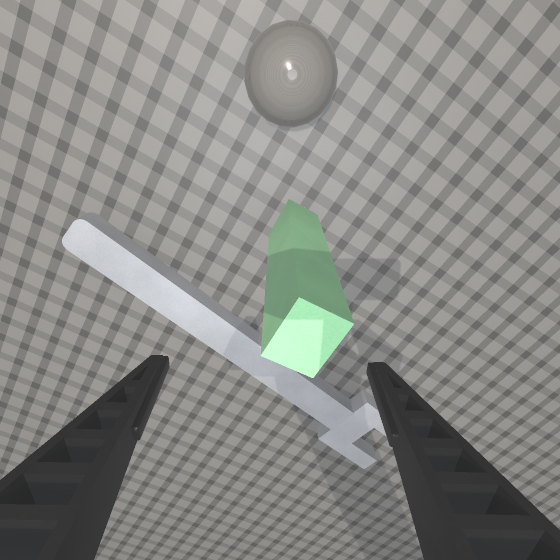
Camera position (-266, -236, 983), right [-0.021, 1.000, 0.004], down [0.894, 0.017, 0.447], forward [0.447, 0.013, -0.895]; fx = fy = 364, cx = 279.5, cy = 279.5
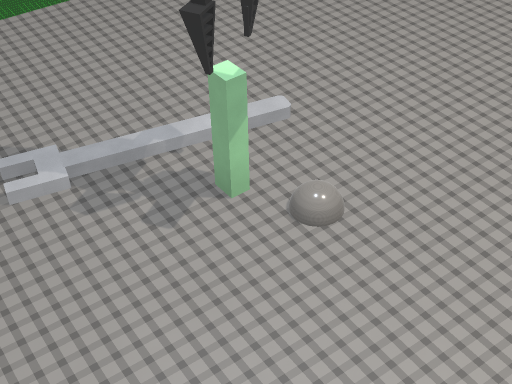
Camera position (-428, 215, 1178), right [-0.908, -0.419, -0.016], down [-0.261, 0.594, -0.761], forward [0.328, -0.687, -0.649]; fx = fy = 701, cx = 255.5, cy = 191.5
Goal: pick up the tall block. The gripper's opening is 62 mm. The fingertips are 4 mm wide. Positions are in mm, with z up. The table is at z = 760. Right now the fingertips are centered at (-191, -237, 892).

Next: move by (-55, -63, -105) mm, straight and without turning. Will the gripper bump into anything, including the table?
Yes.
